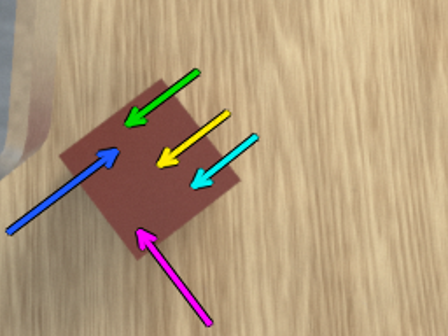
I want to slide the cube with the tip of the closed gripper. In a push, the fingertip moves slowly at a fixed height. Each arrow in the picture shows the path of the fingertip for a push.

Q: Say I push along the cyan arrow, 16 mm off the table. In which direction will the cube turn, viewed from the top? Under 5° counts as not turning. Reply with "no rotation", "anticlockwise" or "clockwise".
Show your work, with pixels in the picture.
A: The push goes from [255, 137] to [194, 185].
In the picture, it goes mostly left.
The center of mass is at [147, 173].
The push's line passes below the center of mass.
Pushing left, below the center of mass, turns it clockwise.
Answer: clockwise
